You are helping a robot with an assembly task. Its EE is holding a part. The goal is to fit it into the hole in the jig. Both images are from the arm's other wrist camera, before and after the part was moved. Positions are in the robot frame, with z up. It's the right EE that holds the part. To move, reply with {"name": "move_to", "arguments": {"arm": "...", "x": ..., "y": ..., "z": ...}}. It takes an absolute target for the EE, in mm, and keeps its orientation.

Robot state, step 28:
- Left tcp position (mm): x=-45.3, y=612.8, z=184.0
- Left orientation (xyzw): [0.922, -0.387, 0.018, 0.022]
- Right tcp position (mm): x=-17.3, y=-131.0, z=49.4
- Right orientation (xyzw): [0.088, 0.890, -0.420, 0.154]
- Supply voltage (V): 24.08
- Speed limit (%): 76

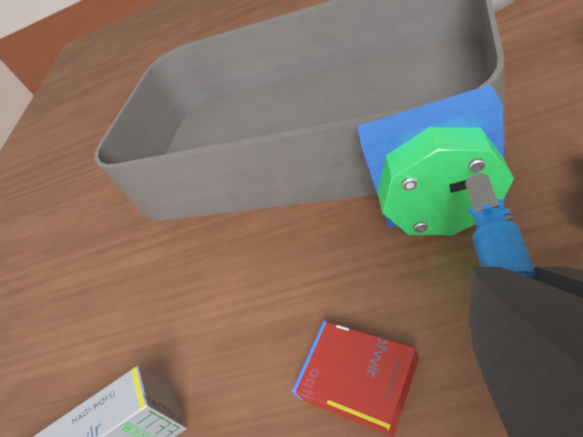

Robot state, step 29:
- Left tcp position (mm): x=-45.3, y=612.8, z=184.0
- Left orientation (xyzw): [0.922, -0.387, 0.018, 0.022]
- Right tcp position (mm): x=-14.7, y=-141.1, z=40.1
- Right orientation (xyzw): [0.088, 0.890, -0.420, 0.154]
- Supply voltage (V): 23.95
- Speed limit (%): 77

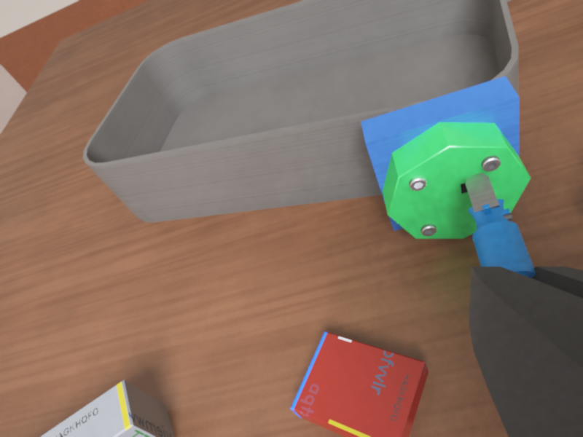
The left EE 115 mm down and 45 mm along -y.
{"name": "move_to", "arguments": {"arm": "left", "x": -45.3, "y": 567.8, "z": 69.0}}

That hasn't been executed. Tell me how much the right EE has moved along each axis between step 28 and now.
x=2.6, y=-10.1, z=-9.3
